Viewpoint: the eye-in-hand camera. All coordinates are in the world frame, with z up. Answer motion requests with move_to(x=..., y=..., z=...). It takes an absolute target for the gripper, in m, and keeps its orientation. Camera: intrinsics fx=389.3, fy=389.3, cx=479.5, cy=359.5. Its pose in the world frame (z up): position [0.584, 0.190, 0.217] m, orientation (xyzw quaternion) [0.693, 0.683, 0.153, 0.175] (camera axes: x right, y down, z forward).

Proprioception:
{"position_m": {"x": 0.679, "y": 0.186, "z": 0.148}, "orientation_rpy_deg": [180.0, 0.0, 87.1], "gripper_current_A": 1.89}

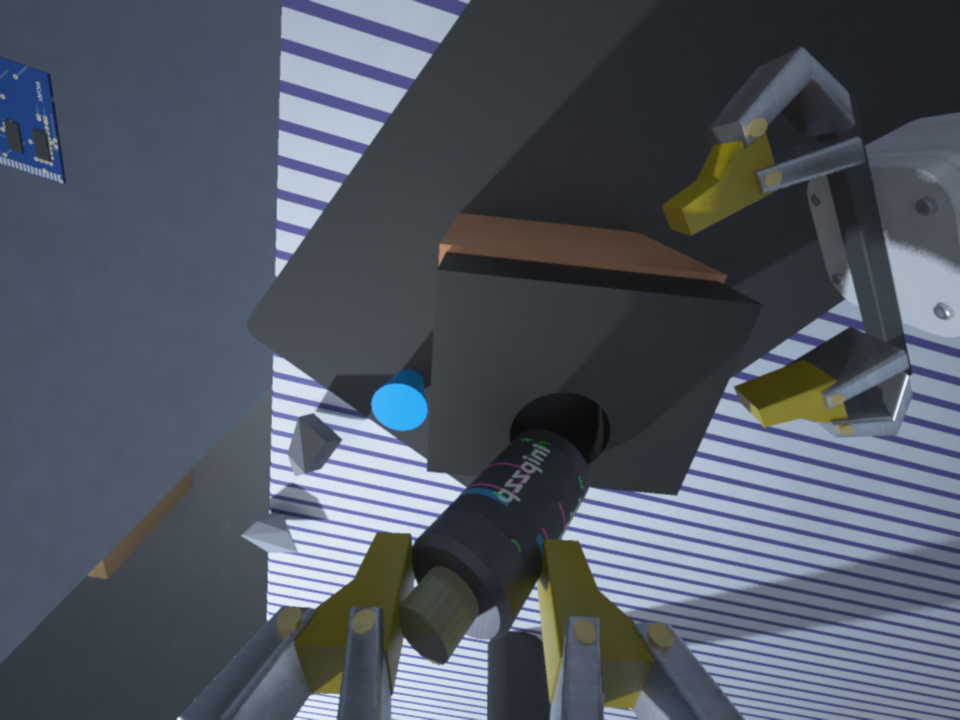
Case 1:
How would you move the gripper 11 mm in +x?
move_to(x=0.690, y=0.186, z=0.148)
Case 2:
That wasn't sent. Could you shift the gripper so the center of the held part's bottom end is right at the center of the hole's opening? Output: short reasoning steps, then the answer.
Now at {"x": 0.679, "y": 0.186, "z": 0.148}
Move by {"x": -0.008, "y": 0.004, "z": -0.007}
x: 0.679 - 0.008 = 0.671
y: 0.186 + 0.004 = 0.190
z: 0.148 - 0.007 = 0.141
Answer: move_to(x=0.671, y=0.190, z=0.141)
